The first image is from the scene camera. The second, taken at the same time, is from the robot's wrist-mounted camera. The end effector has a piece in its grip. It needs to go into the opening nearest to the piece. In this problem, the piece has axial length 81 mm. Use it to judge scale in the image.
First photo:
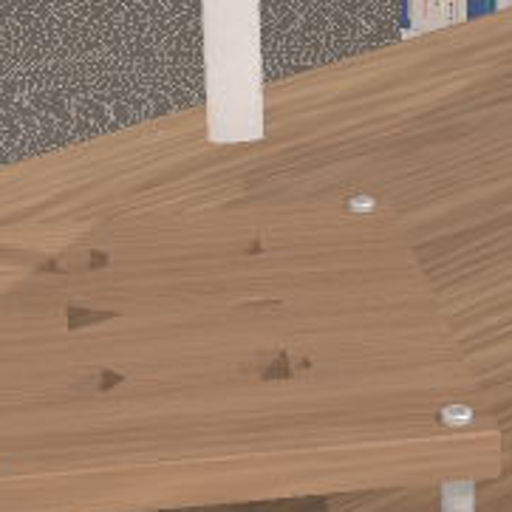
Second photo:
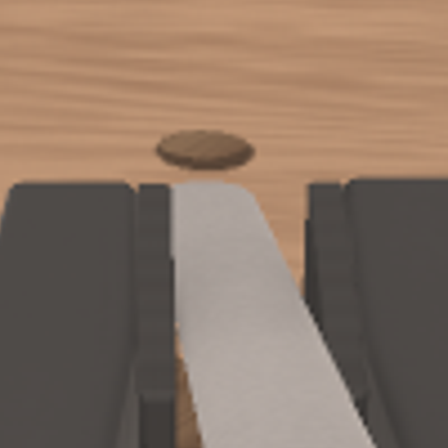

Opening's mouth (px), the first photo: [254, 302]
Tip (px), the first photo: [236, 138]
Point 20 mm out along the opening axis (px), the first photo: [247, 185]
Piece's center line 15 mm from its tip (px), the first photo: [232, 43]
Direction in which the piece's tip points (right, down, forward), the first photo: [0.00, 0.86, 0.52]
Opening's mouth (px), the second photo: [204, 151]
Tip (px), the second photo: [201, 201]
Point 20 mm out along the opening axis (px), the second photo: [214, 187]
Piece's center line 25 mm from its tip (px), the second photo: [223, 262]
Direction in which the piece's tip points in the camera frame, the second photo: [-0.03, -0.19, 0.98]
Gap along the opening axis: 28 mm
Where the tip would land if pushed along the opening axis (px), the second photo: [189, 149]
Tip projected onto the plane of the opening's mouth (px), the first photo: [246, 303]
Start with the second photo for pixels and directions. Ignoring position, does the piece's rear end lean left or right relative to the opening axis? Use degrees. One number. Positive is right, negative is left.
+1
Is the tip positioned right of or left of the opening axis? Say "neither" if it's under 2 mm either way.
neither
